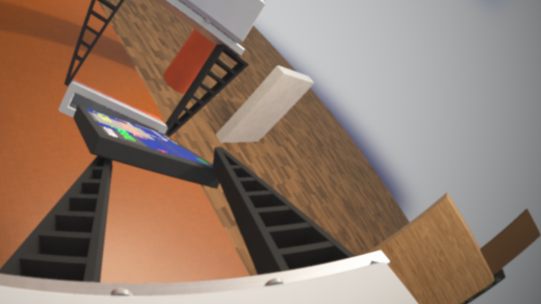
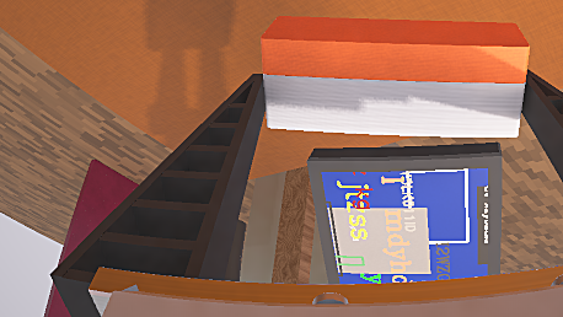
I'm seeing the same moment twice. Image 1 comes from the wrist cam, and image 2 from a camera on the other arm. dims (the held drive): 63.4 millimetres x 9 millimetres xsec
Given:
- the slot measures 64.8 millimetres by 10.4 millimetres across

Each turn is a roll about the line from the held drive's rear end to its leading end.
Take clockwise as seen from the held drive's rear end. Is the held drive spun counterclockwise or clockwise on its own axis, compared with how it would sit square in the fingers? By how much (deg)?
Clockwise, 21°
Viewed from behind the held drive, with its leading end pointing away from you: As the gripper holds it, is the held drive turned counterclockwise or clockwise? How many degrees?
Clockwise, 21°
